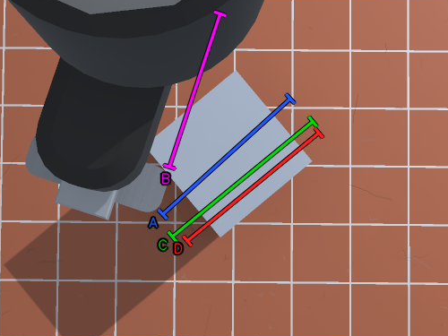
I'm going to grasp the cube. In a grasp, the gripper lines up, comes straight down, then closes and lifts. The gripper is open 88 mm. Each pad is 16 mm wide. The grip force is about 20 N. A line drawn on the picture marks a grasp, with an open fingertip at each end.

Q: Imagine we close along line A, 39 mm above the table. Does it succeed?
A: Yes
